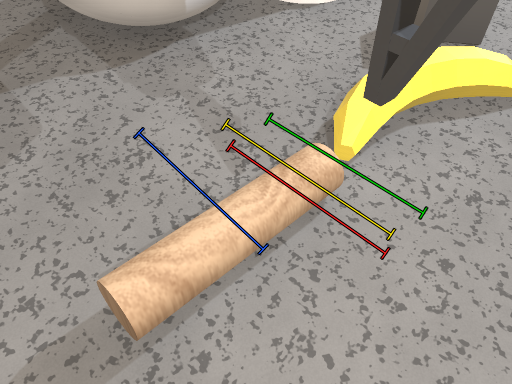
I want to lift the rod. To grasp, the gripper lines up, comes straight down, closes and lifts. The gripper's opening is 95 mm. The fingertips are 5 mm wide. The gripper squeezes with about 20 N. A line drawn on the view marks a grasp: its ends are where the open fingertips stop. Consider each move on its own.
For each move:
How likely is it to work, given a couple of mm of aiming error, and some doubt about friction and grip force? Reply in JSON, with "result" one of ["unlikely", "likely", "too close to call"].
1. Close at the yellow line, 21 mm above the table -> {"result": "unlikely"}
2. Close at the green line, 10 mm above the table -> {"result": "unlikely"}
